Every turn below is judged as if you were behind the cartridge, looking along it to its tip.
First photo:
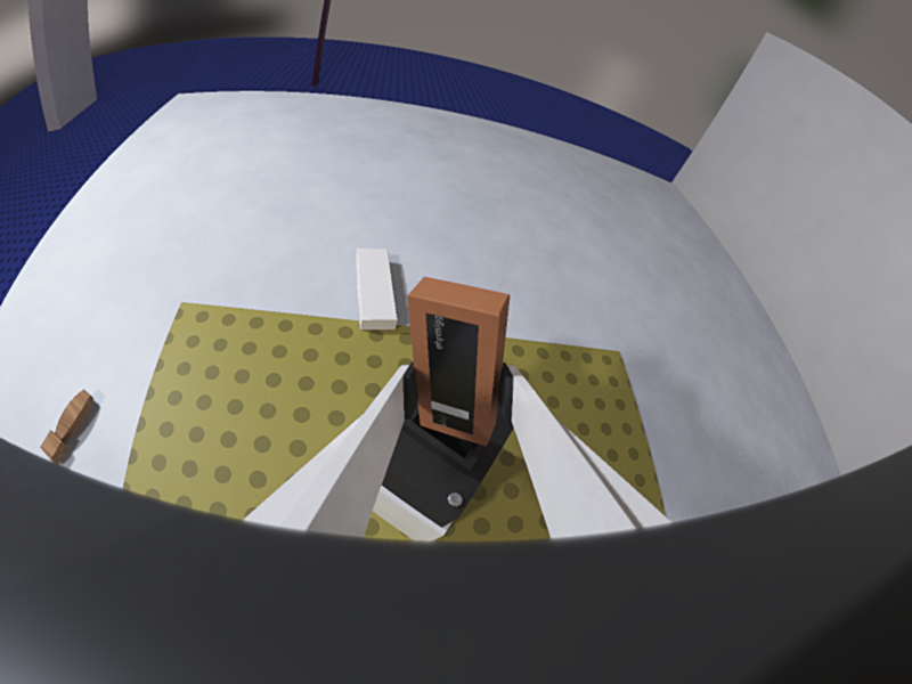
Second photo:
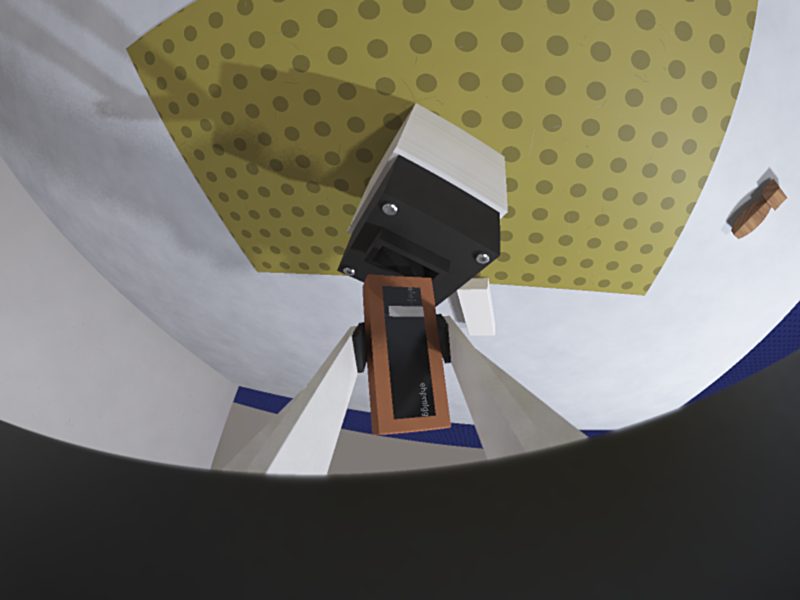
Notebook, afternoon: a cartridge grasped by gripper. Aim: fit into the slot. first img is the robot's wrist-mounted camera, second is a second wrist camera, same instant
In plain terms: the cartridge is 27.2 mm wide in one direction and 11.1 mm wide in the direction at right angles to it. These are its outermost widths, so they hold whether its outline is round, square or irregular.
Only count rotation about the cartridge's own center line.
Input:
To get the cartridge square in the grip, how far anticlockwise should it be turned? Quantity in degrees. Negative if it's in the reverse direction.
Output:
21

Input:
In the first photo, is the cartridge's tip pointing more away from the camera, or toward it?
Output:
away
